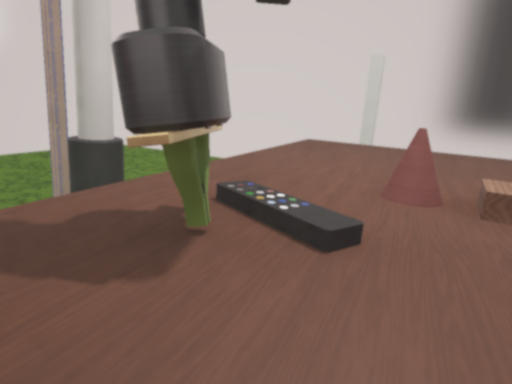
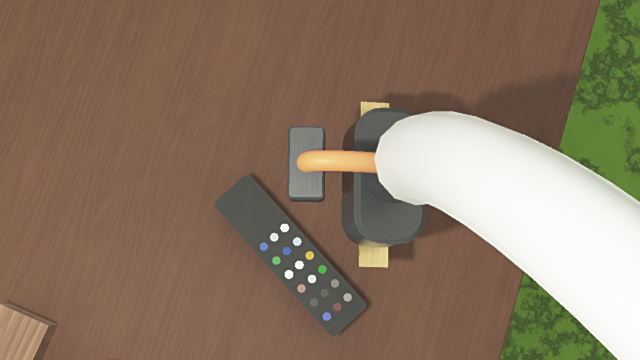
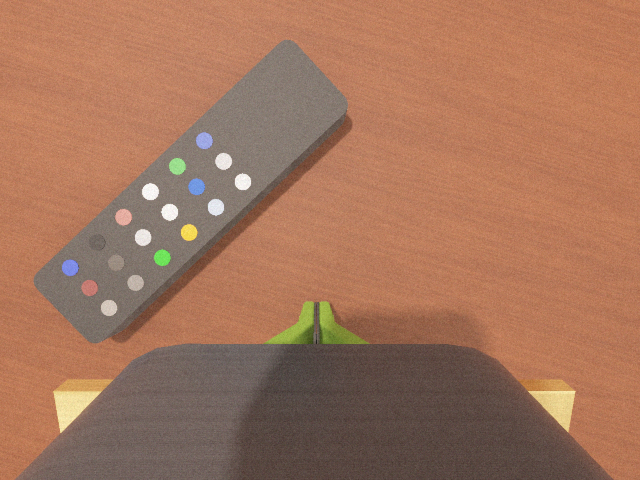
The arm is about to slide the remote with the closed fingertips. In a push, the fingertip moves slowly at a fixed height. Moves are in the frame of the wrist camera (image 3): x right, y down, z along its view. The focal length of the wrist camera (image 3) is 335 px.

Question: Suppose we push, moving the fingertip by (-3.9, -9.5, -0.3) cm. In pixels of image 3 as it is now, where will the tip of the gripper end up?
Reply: (231, 112)

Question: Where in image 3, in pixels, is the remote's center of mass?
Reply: (196, 195)

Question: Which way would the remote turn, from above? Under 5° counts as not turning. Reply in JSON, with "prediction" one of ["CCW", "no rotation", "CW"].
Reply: {"prediction": "CCW"}

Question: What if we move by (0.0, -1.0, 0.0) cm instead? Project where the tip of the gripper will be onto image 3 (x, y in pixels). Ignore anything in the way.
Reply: (316, 296)
